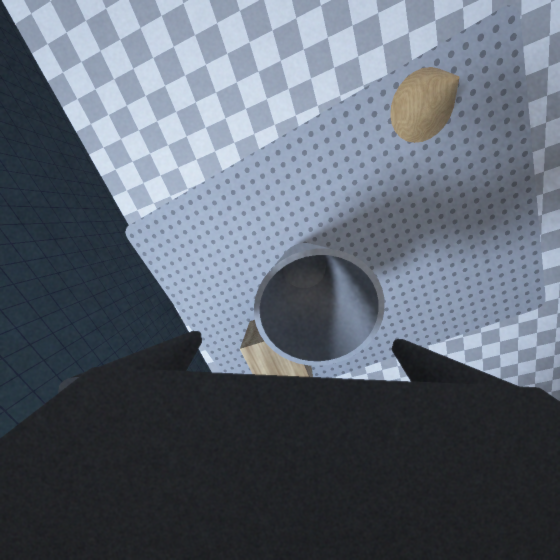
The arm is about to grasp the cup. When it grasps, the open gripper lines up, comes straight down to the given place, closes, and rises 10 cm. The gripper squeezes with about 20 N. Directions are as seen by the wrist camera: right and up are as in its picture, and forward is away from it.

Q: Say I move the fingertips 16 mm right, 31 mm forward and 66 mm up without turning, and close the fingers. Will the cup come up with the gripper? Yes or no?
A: No

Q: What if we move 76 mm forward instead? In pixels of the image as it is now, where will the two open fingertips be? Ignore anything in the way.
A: (234, 313) and (343, 317)

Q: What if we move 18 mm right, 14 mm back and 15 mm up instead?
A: (228, 312) and (452, 320)
